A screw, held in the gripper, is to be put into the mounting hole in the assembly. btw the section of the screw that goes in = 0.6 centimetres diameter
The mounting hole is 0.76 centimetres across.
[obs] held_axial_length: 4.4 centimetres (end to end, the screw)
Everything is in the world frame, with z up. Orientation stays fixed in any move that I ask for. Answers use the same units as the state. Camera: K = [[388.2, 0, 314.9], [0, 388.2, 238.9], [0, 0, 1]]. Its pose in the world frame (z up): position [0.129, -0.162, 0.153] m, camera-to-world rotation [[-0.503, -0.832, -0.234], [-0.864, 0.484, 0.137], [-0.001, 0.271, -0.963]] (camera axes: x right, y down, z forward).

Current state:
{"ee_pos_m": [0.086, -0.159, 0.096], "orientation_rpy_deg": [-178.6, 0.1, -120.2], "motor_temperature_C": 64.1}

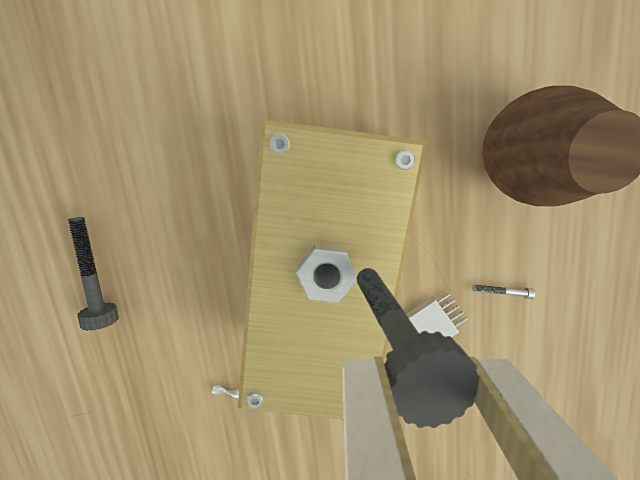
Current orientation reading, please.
[-178.6, 0.1, -120.2]
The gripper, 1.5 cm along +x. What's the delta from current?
[0.015, 0.000, 0.000]
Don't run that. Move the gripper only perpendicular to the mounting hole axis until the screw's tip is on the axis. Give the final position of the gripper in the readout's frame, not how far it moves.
[0.090, -0.149, 0.096]
